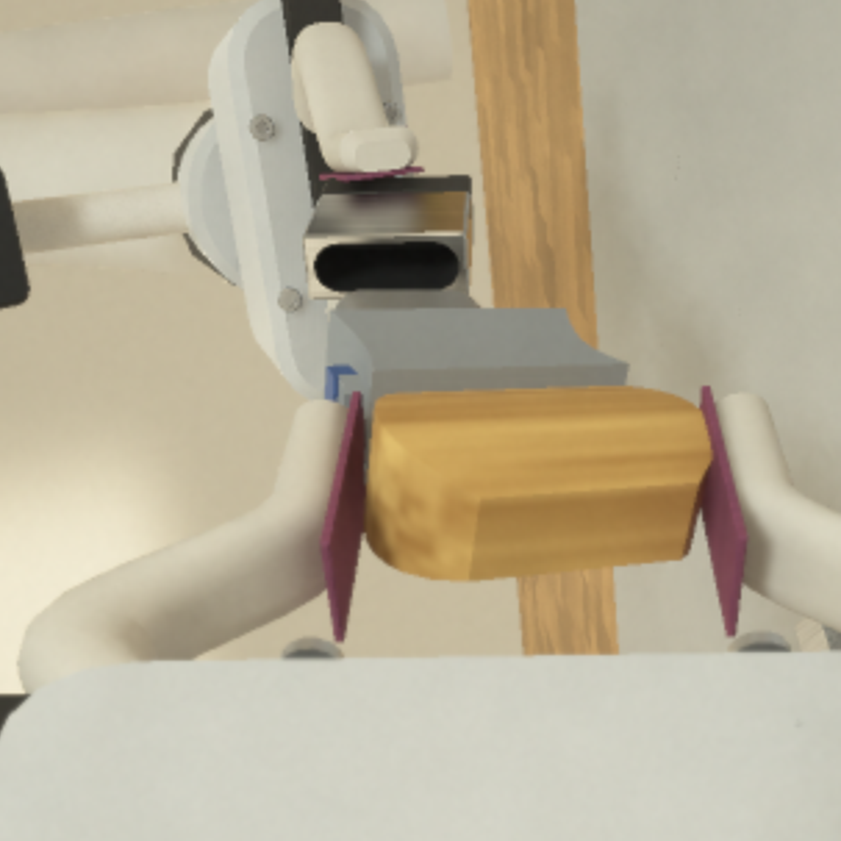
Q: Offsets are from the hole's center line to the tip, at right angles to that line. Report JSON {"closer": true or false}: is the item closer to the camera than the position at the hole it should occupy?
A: {"closer": false}
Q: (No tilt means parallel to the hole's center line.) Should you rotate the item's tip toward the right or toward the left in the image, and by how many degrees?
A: Toward the right, 21°
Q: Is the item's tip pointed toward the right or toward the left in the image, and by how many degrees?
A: Toward the left, 21°
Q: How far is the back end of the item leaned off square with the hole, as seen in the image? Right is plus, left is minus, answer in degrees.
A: 21°
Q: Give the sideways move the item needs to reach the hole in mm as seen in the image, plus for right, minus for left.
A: -3.9 mm
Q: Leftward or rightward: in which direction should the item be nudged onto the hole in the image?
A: Leftward
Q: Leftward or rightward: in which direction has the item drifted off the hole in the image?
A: Rightward
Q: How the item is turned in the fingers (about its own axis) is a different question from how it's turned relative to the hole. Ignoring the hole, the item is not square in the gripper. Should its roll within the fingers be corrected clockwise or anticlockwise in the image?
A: Anticlockwise
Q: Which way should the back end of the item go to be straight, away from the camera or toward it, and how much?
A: Away from the camera, 7 degrees.
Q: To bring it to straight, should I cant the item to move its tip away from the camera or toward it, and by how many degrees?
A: Tip toward the camera, 7°
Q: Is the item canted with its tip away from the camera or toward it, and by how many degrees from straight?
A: Tip away from the camera, 7°
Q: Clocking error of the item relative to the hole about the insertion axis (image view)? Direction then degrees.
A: CW 10 deg
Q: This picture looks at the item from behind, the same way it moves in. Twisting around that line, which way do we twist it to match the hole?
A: Counterclockwise.
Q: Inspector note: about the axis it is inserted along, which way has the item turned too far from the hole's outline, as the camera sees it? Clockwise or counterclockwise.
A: clockwise
